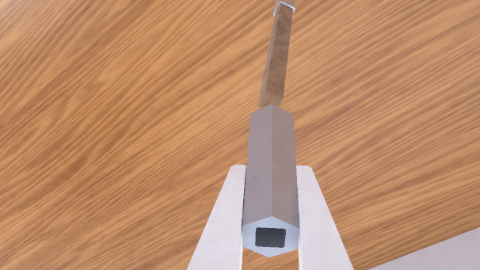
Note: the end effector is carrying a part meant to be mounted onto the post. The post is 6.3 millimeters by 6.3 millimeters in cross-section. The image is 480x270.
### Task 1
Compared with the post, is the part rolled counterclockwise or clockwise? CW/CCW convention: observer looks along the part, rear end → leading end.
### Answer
counterclockwise

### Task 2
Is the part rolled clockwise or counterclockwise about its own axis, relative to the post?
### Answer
counterclockwise

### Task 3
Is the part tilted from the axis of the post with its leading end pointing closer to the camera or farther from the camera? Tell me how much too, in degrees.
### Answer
closer, 2 deg

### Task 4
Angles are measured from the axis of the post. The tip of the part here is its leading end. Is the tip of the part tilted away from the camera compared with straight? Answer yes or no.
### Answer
no

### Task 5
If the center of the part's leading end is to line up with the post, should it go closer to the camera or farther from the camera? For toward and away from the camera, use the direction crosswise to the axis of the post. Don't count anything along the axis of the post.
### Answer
farther

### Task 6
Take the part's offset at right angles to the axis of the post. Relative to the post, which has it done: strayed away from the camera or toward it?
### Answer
toward

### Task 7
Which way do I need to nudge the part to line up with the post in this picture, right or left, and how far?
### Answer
Left, 1.3 mm

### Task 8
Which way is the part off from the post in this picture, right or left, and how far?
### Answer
Right, 1.3 mm

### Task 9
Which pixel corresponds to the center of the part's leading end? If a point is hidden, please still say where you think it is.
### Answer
x=271, y=123

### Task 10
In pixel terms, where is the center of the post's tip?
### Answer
x=269, y=103

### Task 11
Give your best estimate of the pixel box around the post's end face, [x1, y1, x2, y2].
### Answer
[258, 93, 281, 113]

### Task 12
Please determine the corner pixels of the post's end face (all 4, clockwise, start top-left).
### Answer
x=266, y=93, x=281, y=100, x=273, y=113, x=258, y=106

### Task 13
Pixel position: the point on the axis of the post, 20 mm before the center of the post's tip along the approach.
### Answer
x=264, y=141

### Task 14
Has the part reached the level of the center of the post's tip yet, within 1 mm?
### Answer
no

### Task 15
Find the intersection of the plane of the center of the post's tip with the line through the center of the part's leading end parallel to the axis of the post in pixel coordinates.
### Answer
x=274, y=102
